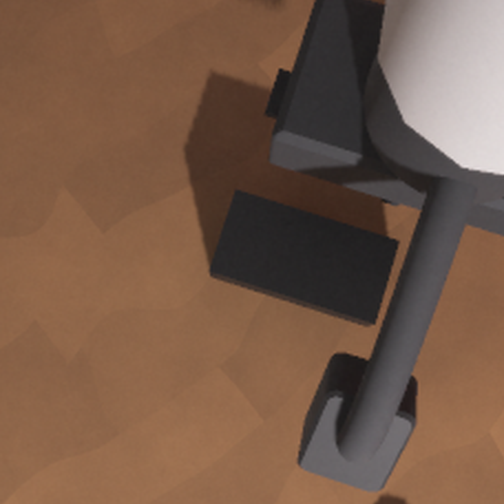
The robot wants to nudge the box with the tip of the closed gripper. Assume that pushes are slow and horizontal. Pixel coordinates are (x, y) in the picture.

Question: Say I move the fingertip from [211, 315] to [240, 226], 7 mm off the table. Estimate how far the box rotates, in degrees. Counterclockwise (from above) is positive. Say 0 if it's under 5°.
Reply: -36
